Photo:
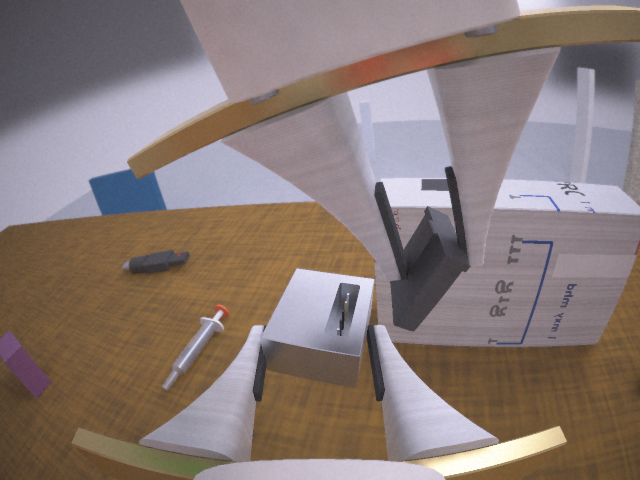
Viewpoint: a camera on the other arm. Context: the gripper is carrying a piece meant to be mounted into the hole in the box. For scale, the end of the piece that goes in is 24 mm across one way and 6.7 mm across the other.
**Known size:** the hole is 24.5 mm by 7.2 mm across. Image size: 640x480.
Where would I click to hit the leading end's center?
(400, 299)

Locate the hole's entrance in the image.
(343, 307)

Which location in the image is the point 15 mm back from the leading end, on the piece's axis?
(427, 262)

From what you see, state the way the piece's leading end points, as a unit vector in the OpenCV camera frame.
[-0.35, 0.77, 0.53]

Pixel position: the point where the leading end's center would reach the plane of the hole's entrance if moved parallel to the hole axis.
(397, 317)

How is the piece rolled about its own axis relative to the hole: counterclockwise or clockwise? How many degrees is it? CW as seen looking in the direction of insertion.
7.1° counterclockwise

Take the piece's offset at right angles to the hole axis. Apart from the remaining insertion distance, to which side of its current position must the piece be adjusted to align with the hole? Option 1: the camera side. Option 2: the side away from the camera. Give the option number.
2

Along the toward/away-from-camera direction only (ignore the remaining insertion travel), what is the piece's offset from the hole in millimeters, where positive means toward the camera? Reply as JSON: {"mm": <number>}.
{"mm": 1.8}

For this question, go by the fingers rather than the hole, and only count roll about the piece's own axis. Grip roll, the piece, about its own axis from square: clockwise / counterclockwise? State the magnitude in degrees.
8.6° counterclockwise

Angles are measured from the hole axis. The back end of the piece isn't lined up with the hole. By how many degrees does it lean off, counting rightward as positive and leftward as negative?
+21.4°
